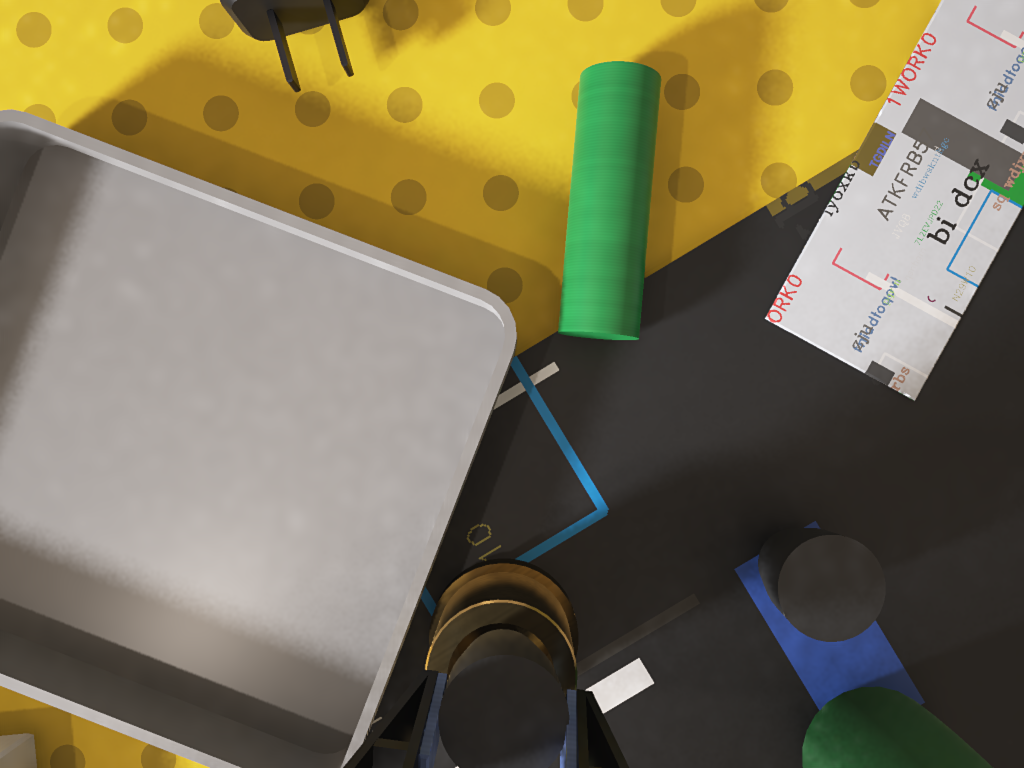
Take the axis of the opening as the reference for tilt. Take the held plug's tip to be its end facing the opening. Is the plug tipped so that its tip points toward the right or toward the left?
Its tip points toward the left.

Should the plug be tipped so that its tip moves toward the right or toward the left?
Its tip should move toward the right.

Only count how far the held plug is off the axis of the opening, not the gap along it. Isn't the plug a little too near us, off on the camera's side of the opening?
Yes

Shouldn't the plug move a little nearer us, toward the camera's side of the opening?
No

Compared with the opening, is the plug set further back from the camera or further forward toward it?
Further forward
